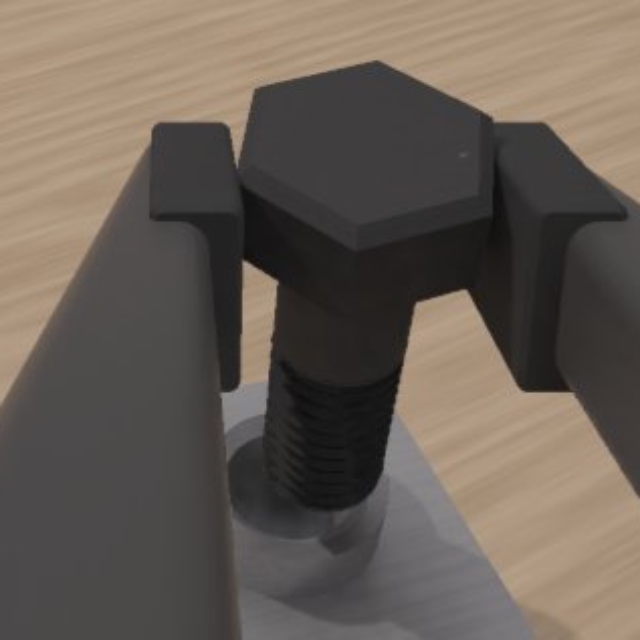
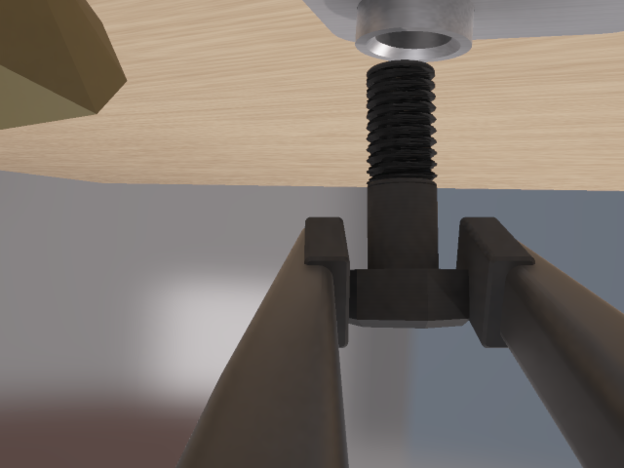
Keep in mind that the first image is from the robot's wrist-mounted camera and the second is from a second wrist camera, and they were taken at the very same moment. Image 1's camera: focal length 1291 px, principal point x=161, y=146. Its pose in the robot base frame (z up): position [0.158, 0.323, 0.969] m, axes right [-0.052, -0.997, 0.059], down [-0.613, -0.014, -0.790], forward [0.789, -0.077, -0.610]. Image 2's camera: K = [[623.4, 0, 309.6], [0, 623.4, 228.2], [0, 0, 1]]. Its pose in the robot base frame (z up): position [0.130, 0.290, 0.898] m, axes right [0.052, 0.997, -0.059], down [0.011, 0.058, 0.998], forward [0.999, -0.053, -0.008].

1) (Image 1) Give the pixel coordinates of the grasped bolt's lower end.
x=321, y=462
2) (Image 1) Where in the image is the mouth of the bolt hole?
x=290, y=474
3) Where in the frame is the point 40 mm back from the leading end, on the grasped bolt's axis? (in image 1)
x=365, y=163
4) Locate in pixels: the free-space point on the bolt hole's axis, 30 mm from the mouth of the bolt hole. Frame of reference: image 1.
x=331, y=256
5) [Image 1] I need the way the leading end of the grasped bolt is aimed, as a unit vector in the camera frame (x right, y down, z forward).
[0.00, 0.74, 0.67]
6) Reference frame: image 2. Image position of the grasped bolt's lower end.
x=400, y=71
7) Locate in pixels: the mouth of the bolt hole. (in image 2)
x=412, y=46
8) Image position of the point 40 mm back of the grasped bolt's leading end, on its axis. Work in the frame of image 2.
x=403, y=307
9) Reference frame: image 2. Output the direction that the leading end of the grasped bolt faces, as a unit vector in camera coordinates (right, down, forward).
[0.00, -1.00, 0.09]
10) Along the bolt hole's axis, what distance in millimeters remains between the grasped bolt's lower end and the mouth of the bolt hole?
5 mm
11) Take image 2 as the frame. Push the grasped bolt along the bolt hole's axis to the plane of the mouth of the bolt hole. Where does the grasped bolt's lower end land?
x=401, y=41
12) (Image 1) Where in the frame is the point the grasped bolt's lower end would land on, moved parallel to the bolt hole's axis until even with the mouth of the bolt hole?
x=314, y=494
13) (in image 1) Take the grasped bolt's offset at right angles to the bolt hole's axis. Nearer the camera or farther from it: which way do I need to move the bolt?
Farther from it.
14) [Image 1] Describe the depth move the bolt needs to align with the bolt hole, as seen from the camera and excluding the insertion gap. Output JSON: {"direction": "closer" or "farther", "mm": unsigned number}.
{"direction": "farther", "mm": 2}
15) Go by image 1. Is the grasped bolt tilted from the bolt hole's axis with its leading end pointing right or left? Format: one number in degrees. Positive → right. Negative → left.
+2
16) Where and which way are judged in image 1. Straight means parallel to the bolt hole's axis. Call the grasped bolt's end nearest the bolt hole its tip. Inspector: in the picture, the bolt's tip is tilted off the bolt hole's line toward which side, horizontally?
Right
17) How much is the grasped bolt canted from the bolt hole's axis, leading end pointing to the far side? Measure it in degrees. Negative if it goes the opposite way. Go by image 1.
+5
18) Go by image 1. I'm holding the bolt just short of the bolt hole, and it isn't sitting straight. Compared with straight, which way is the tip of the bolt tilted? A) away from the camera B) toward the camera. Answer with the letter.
A
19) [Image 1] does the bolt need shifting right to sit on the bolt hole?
no
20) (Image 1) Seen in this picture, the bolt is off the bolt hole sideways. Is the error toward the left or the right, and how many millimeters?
Toward the right, 3 mm
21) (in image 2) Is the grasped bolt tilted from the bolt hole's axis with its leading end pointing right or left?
Left
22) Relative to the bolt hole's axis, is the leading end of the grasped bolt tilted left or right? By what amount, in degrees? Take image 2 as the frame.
Left, 4°
